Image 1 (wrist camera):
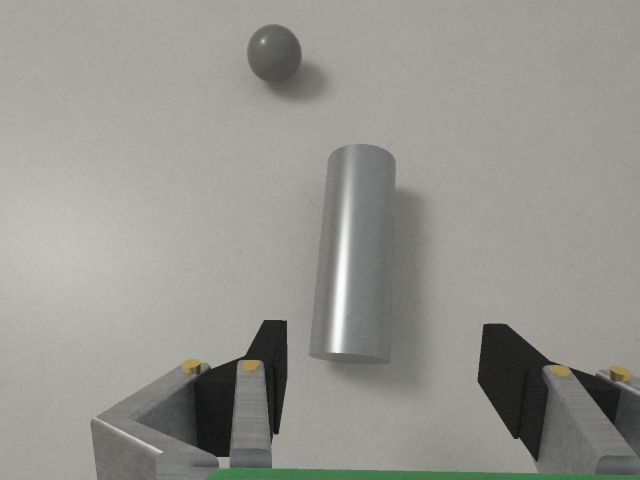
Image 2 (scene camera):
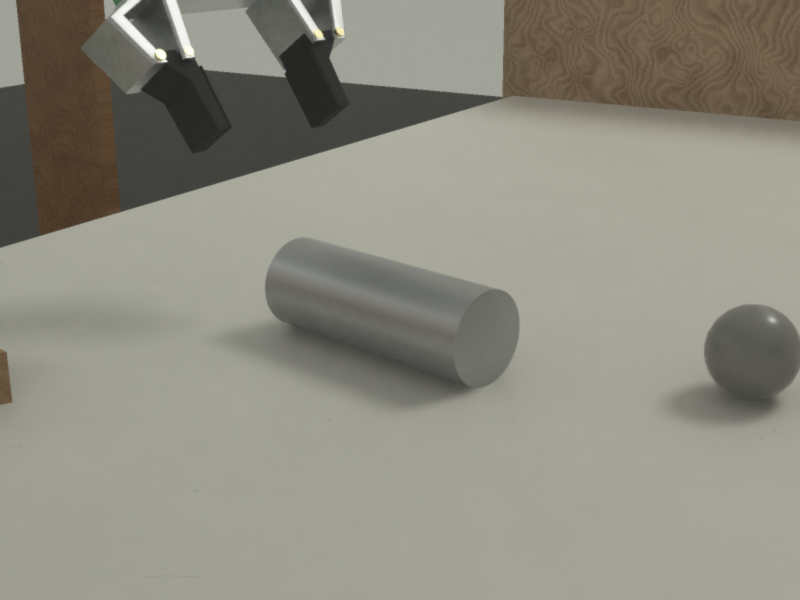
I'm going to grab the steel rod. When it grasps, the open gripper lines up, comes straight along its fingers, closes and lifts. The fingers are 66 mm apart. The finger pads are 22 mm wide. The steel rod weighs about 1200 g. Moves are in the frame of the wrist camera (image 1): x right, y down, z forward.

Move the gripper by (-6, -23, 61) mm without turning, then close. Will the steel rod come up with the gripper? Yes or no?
No

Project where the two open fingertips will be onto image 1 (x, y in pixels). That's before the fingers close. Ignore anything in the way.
(283, 269) and (419, 272)

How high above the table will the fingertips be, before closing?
45 mm
